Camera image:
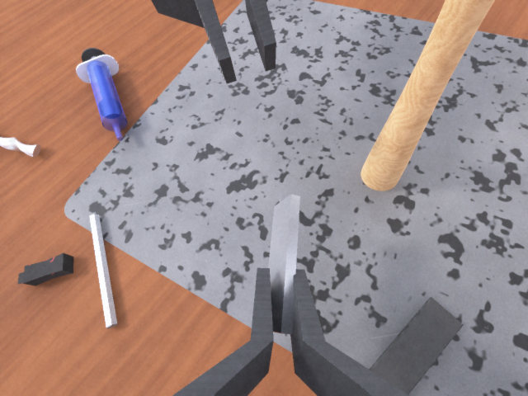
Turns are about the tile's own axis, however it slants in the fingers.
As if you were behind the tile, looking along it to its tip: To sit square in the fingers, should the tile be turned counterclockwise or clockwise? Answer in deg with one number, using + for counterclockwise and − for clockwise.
19

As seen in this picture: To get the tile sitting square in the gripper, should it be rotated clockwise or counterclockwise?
Counterclockwise
